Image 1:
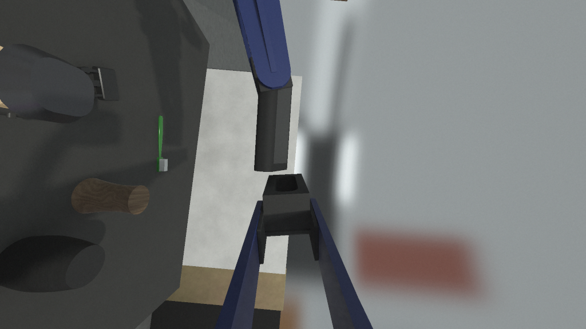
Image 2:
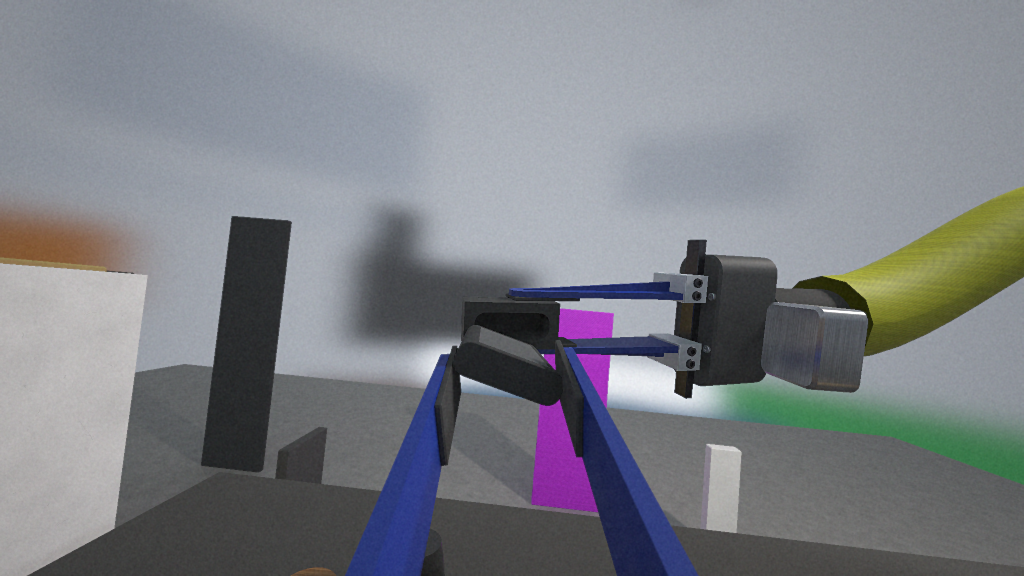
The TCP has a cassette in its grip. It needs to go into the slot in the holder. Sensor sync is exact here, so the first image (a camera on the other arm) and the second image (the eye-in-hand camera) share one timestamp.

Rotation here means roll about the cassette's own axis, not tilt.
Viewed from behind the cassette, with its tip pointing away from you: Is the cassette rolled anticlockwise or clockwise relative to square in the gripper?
clockwise
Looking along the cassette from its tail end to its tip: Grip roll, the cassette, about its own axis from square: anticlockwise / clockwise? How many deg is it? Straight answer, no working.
24° clockwise
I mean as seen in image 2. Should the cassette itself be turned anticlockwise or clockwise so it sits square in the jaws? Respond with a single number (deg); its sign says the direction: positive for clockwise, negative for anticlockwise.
-24
